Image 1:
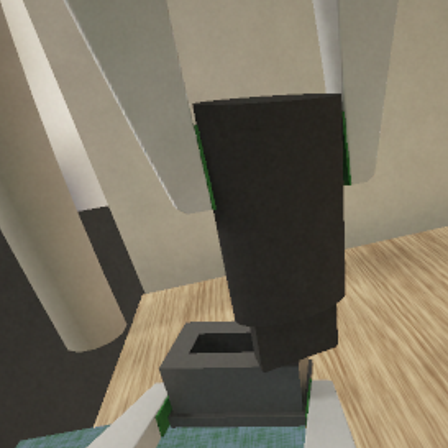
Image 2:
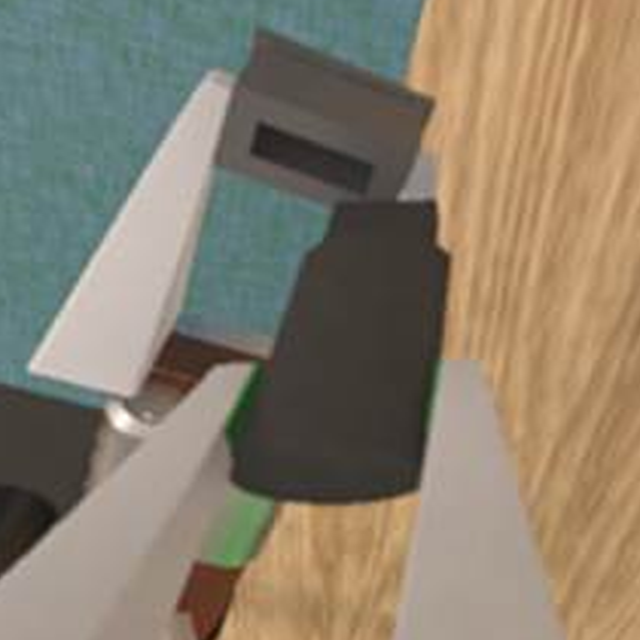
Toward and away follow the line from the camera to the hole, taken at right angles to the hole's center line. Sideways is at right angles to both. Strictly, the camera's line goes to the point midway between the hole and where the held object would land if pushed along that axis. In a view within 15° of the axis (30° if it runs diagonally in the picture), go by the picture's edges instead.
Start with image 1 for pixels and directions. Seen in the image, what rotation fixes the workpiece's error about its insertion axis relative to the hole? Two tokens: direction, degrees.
clockwise 28
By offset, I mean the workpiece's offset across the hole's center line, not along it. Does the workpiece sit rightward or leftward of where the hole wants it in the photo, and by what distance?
Rightward, 18 mm
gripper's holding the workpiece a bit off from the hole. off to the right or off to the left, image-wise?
to the right
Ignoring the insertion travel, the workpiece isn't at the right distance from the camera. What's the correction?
Move it farther from the camera.
